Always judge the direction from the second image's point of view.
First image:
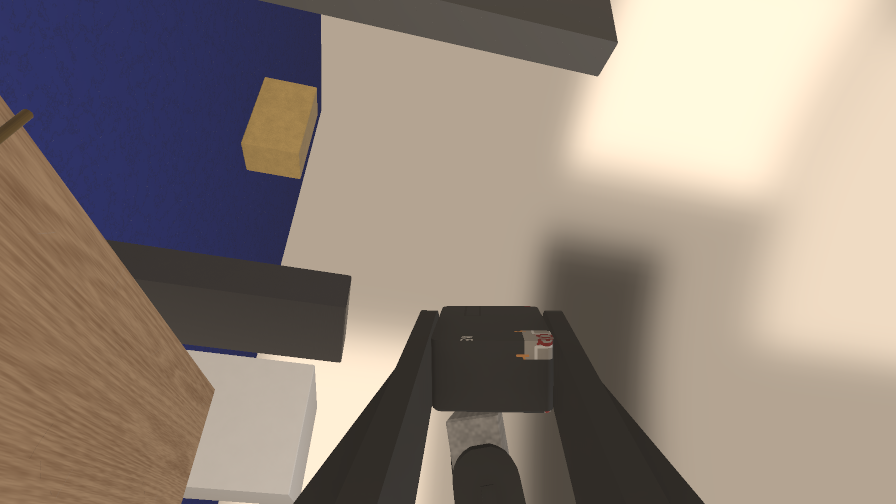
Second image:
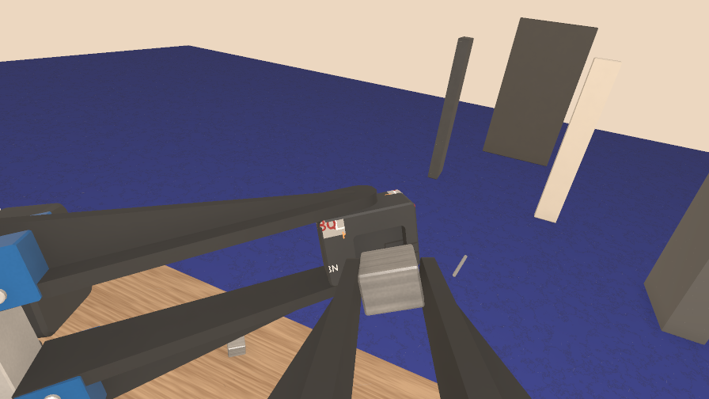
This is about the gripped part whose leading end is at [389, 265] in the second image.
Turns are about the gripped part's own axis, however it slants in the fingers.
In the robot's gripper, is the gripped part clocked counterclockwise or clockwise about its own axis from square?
Counterclockwise
